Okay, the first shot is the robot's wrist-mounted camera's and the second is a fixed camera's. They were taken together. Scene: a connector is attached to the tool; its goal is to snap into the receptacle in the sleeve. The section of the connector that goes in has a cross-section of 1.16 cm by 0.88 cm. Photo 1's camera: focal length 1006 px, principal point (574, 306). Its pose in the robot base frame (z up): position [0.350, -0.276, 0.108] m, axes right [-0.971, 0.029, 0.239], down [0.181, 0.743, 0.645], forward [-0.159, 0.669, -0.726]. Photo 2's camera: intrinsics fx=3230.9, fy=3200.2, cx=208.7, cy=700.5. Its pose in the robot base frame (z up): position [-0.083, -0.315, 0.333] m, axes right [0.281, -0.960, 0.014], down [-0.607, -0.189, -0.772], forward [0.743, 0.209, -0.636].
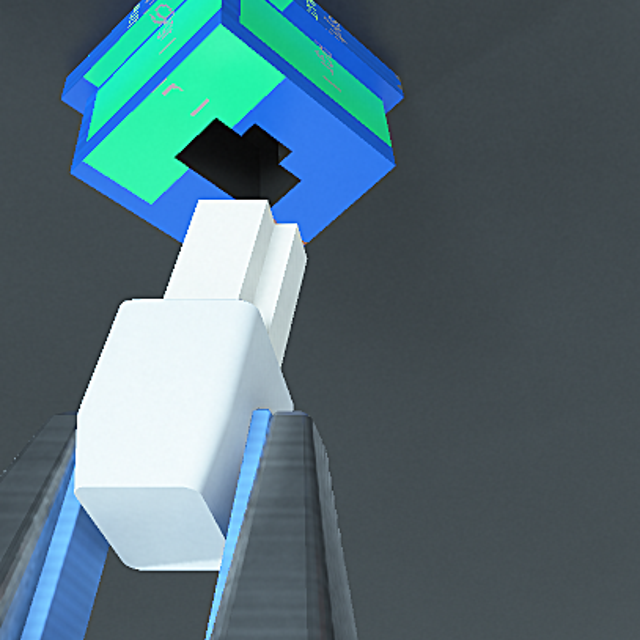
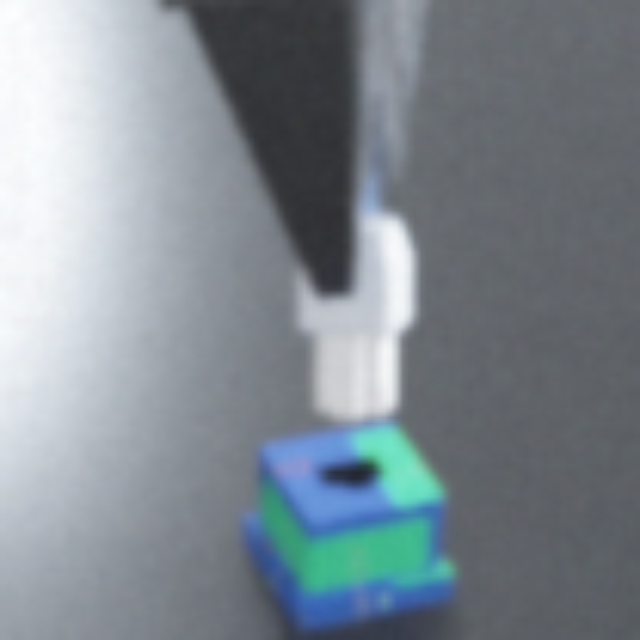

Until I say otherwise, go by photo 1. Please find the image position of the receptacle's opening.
(239, 169)
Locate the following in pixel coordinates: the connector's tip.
(248, 240)
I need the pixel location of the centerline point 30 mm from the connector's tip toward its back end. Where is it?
(169, 499)
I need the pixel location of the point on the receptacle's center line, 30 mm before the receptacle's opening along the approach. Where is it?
(238, 351)
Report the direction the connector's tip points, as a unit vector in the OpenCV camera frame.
[0.00, -0.75, 0.66]
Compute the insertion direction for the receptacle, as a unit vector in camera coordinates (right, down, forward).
[-0.24, -0.64, 0.73]
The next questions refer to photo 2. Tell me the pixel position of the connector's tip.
(355, 408)
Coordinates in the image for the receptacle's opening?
(350, 471)
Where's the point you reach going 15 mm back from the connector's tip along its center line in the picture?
(354, 325)
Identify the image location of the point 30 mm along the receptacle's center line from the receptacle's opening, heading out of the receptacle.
(358, 327)
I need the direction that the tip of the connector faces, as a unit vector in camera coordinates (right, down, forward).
[0.03, 0.91, 0.41]
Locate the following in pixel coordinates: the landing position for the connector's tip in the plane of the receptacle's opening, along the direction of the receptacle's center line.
(351, 475)
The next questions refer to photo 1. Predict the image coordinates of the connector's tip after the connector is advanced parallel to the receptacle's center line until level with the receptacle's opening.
(247, 164)
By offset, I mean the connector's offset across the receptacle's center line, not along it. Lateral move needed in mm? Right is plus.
-0.9 mm
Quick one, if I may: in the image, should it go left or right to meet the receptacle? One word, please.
left
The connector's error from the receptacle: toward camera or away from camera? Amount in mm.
Toward camera, 0.6 mm.
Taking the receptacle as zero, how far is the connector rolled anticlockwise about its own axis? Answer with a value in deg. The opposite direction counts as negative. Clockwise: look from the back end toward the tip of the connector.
-37
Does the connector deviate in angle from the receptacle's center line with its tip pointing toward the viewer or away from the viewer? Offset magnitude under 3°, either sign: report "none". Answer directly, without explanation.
toward
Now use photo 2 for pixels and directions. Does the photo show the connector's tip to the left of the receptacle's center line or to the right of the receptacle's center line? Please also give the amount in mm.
right, 0.2 mm
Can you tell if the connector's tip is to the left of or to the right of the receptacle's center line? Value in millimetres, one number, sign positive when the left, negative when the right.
-0.2
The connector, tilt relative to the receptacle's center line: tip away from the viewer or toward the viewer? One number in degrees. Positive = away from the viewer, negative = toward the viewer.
-15
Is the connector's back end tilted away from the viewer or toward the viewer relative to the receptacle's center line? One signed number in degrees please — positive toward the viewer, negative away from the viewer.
-15
